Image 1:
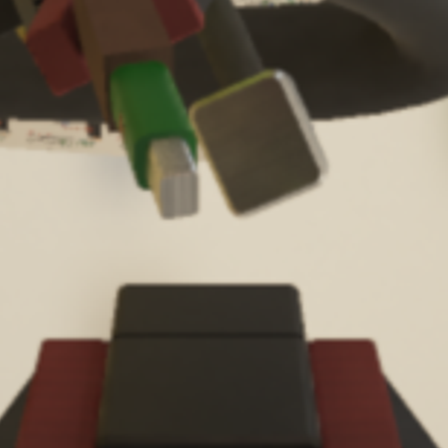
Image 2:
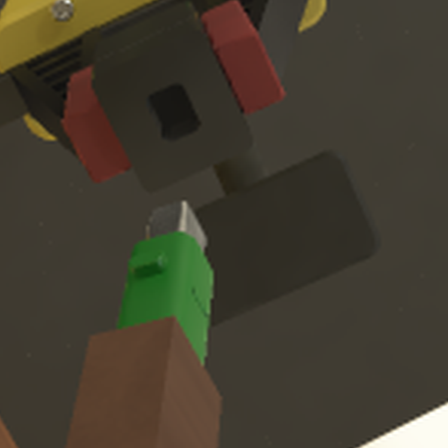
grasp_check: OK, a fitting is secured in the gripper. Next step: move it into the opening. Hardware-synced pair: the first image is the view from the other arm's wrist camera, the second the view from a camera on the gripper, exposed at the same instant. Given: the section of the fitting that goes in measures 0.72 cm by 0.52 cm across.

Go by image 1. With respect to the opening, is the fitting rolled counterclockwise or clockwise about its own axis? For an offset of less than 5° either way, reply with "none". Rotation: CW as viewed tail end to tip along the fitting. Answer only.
none

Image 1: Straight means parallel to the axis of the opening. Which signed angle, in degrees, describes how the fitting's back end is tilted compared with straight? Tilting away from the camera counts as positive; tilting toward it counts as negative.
-11°

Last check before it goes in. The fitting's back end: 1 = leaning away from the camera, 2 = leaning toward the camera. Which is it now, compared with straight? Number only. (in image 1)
2

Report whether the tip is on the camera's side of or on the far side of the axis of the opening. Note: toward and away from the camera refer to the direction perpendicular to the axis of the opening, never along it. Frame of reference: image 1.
Camera's side

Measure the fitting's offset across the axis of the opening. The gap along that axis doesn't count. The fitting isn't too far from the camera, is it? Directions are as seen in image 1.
No, it isn't.

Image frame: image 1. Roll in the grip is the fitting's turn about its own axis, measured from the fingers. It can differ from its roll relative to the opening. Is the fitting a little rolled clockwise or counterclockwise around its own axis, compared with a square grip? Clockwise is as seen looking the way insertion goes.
Counterclockwise

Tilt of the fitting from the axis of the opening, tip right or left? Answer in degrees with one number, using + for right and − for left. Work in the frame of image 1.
+15

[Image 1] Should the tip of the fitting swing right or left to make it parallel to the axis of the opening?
Left
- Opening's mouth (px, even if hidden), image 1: (208, 365)
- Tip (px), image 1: (180, 197)
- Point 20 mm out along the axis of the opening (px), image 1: (208, 268)
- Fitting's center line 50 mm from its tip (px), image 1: (111, 13)
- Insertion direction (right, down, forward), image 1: [0.00, 0.38, -0.92]
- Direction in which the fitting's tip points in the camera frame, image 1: [0.25, 0.54, -0.80]
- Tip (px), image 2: (178, 224)
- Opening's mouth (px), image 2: (173, 113)
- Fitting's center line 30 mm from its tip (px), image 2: (152, 397)
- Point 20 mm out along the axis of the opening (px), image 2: (180, 155)
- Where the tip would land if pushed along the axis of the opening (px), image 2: (169, 157)
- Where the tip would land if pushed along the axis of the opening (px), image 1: (173, 317)

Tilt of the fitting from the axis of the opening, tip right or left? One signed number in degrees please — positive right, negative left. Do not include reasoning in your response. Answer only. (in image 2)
+11

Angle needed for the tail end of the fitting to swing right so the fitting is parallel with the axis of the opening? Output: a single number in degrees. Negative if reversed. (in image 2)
+11

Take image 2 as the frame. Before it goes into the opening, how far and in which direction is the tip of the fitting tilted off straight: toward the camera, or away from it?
15° toward the camera

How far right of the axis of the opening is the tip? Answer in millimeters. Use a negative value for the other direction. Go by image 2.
-1.7

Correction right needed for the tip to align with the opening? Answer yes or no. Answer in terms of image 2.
Yes
